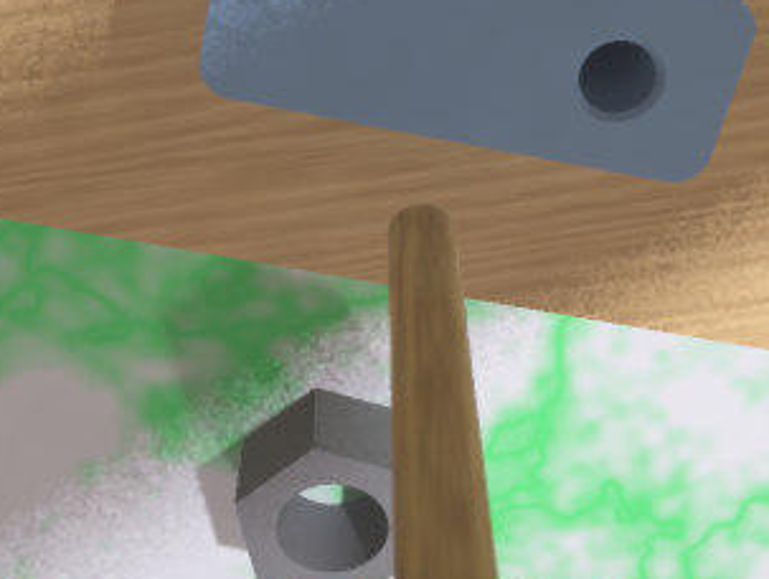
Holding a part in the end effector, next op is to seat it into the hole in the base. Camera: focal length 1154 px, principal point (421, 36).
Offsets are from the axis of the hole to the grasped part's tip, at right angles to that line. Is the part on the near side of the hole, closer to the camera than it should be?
No
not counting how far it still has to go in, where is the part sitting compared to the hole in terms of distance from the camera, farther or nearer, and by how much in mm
farther, 4.5 mm
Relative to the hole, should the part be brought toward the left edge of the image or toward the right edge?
It should be brought toward the right edge.
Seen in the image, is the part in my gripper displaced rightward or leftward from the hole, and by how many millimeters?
Leftward, 31.5 mm
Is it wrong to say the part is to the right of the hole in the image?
Yes
